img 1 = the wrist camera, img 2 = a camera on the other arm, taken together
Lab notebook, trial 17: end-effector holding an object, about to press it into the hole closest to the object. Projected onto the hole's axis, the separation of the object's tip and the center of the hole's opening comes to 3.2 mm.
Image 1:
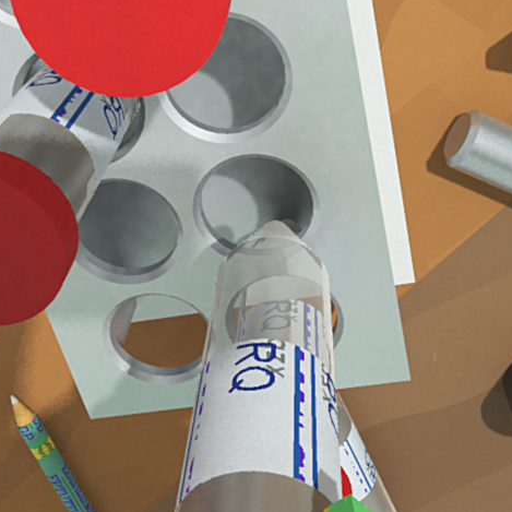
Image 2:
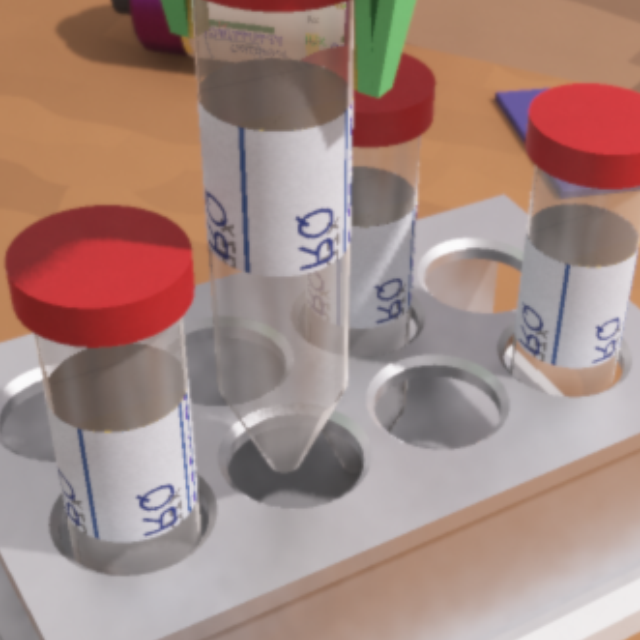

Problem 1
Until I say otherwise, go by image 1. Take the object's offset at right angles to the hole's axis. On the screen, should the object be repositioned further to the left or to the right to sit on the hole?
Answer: It should be repositioned further to the left.

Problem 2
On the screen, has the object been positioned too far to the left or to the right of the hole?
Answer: It has been positioned too far to the right.

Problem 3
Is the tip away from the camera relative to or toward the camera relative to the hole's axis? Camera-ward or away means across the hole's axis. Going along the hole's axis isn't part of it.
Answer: Away

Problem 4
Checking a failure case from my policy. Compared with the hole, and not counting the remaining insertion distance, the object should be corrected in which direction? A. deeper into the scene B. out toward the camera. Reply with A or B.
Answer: B
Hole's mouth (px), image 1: x=256, y=211
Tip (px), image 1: x=275, y=231
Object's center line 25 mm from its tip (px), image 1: x=272, y=292
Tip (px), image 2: x=284, y=461
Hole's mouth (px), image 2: x=295, y=453
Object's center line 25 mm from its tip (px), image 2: x=282, y=366
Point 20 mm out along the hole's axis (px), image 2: x=294, y=380
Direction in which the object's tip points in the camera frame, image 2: [-0.08, 0.76, 0.64]
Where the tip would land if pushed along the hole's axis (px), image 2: x=285, y=473
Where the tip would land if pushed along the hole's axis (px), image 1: x=276, y=224

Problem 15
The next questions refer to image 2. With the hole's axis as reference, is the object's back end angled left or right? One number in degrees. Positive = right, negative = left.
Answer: 0
